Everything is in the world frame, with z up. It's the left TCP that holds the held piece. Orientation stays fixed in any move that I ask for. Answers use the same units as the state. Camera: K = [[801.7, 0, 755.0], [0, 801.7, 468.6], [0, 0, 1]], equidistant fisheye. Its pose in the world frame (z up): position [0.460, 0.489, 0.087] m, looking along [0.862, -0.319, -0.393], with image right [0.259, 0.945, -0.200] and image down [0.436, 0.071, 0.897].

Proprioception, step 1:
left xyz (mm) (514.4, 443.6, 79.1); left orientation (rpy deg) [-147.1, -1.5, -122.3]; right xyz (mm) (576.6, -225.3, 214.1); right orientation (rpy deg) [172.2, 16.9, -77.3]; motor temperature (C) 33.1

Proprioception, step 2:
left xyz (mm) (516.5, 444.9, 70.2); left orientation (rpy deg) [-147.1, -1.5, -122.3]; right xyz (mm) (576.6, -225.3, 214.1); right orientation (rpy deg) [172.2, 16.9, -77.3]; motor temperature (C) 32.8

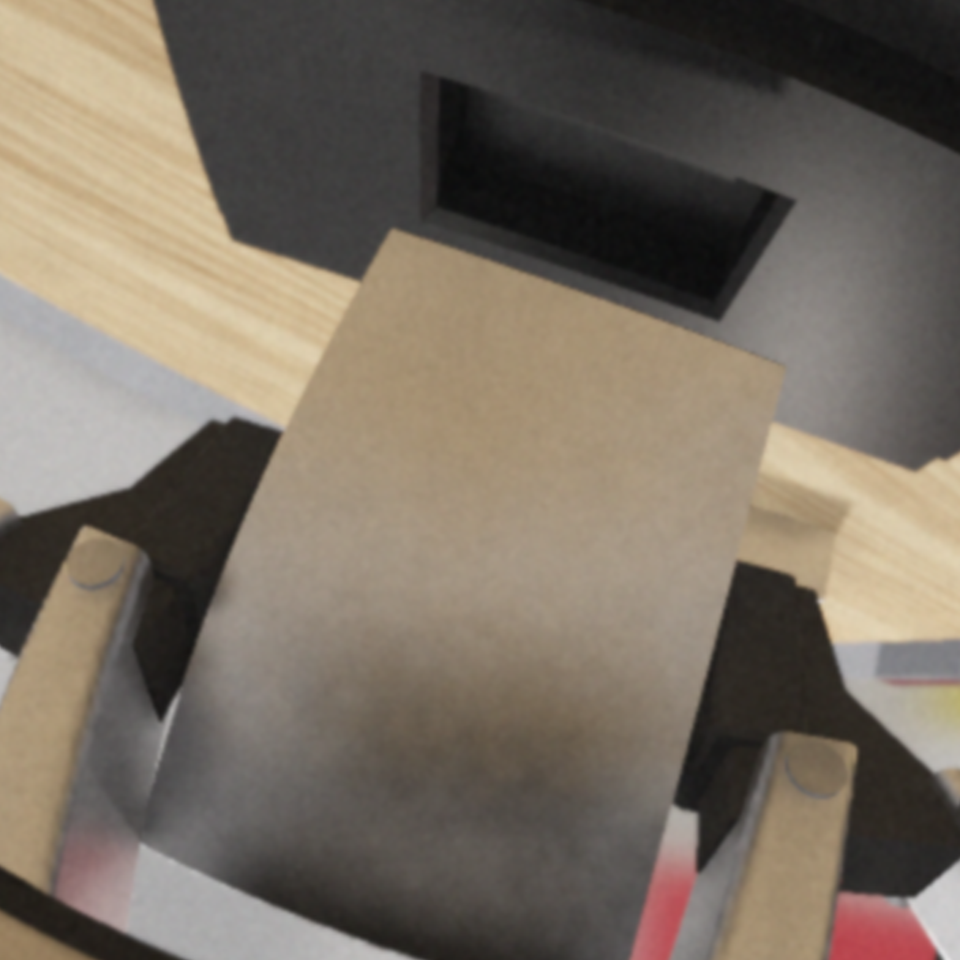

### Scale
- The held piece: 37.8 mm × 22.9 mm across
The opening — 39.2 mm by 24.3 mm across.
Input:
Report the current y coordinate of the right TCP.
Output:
-225.3 mm
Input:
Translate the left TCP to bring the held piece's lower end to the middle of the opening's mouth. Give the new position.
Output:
(516.8, 438.6, 49.7)
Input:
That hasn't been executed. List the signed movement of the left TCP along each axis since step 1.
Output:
(2.1, 1.3, -8.9)
